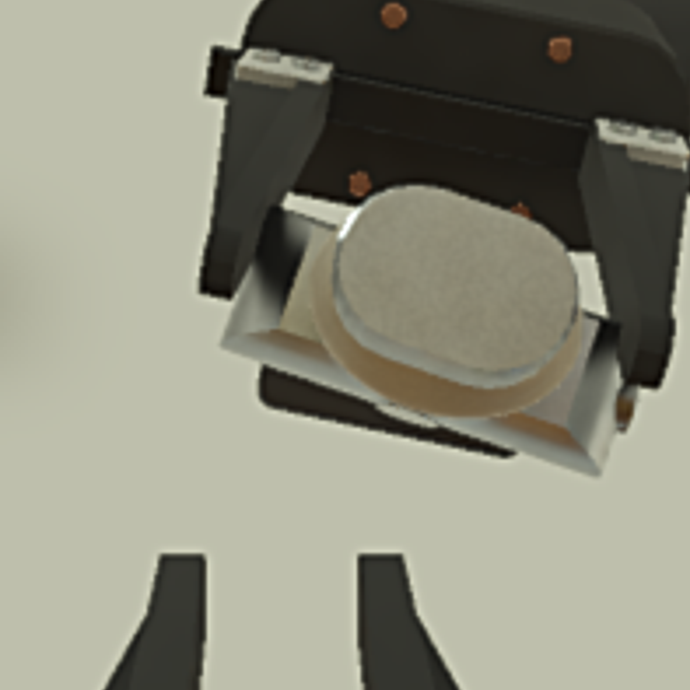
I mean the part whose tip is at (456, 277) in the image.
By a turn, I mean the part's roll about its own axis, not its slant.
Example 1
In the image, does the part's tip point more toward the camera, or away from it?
toward
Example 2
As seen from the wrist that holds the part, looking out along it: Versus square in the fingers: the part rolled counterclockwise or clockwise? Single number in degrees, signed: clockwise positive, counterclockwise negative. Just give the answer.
-7.2
